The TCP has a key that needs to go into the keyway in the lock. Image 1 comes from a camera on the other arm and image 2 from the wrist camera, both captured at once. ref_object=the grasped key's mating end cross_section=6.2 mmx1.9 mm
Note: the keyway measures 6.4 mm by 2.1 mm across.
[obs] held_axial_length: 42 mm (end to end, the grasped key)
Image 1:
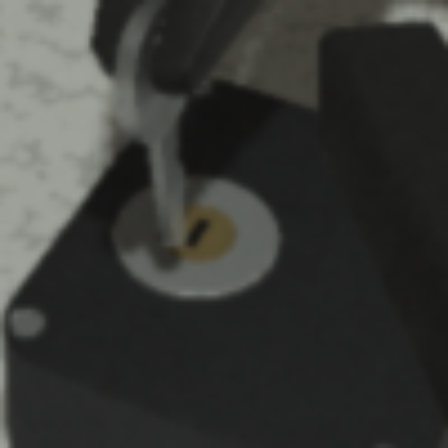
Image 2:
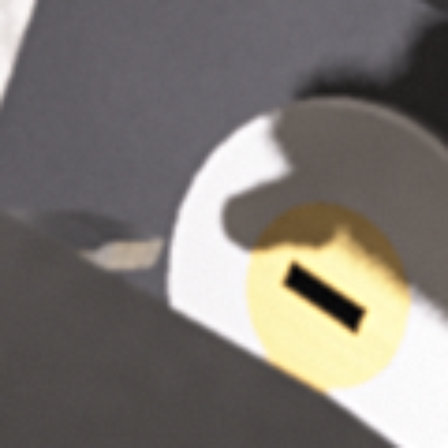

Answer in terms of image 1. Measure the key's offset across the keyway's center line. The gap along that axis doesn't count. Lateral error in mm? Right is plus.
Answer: -2.9 mm

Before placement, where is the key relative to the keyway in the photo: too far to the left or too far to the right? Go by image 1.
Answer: It's too far to the left.

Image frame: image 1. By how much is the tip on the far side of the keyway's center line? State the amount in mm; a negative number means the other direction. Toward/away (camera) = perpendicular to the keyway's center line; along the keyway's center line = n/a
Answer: -8.4

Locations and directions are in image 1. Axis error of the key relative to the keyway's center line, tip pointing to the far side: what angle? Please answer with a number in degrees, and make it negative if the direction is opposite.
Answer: -5

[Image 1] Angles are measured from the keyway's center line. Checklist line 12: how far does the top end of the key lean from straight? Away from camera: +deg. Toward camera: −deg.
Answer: 5°
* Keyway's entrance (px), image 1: (196, 232)
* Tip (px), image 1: (177, 243)
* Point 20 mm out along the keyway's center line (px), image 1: (201, 138)
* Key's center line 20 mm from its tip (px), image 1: (164, 137)
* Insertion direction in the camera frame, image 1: [-0.01, 0.72, 0.69]
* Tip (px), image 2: (148, 246)
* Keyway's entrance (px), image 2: (324, 296)
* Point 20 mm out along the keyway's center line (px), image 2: (91, 331)
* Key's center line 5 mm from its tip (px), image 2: (97, 245)
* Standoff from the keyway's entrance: 6.4 mm
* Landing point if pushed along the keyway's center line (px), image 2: (217, 237)
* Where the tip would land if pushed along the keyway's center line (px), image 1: (175, 272)
